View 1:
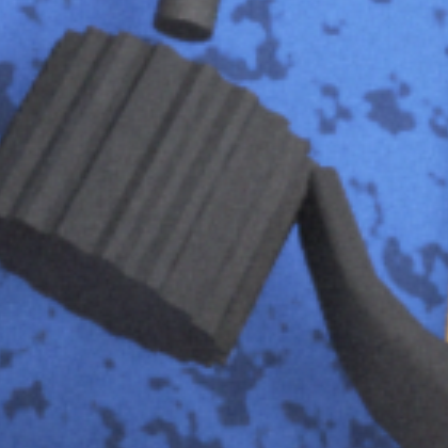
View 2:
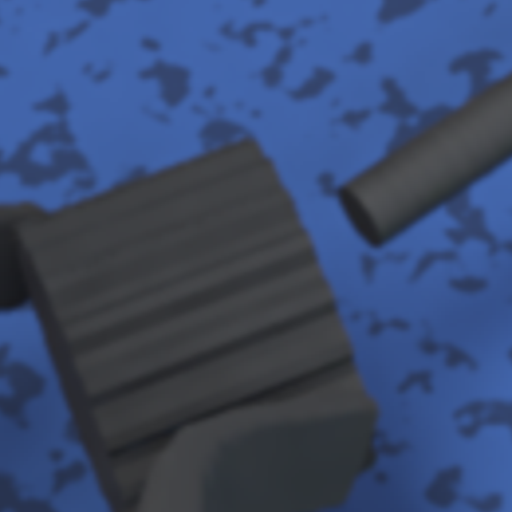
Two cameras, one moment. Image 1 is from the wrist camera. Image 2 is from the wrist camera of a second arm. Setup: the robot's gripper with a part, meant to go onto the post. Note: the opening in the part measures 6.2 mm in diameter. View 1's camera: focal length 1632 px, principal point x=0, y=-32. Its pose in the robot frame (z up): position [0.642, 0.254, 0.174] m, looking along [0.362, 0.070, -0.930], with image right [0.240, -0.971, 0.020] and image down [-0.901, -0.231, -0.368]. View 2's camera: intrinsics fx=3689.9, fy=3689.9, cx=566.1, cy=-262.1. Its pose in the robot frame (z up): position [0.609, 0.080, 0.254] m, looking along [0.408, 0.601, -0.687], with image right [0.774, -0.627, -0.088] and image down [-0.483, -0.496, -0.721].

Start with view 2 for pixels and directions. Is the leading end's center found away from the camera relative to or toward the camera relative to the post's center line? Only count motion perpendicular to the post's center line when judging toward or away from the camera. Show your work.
View 2: leading end at x=310, y=301, post at x=359, y=217
View 1: leading end at x=184, y=109, post at x=182, y=30
Let g be the gap along the axis, d the offset away from view 2's camera, and s the offset downward in view 2
s ≈ 3.3 mm
In view 2 it looks 6.7 mm out along the axis: 0.95 g + 0.3 d = 6.7
In view 1 it looks 1.8 mm across the axis (right is positive): -0.63 d + 0.78 s = 1.8
Solving: g = 6.7 mm, d = 1.2 mm
Answer: away
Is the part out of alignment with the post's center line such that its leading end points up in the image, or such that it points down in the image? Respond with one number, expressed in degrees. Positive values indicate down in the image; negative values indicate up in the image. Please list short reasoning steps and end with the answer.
Leading end at x=310, y=301
10 mm back along its center line: x=191, y=348
If it were straight, that would be at x=206, y=371
The difference has a component of 28.1 px up in the image
At about 12.93 px/mm, that's 28.1 / 12.93 = 2.2 mm
Its rear end leans asin(2.2 / 10) = 13° that way, so its leading end points down in the image
Answer: +13
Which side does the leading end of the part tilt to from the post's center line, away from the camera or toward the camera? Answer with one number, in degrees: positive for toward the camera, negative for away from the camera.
+8
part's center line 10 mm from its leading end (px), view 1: x=137, y=199
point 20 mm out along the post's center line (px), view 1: x=138, y=232
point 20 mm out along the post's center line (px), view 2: x=151, y=357
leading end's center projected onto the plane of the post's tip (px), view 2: x=378, y=255
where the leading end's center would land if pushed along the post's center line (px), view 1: x=198, y=45
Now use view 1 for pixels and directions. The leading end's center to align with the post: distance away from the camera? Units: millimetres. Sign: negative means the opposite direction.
-3.0
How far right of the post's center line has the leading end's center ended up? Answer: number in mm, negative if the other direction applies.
+1.8
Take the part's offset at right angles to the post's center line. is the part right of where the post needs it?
yes
